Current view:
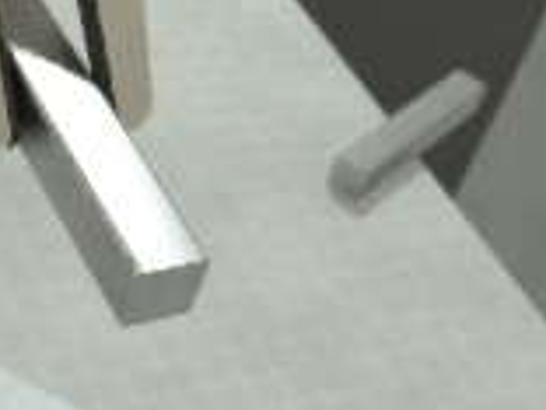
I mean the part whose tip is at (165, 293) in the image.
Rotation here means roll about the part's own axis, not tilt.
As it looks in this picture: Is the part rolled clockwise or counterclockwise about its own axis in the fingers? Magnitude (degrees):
clockwise, 9.9 degrees
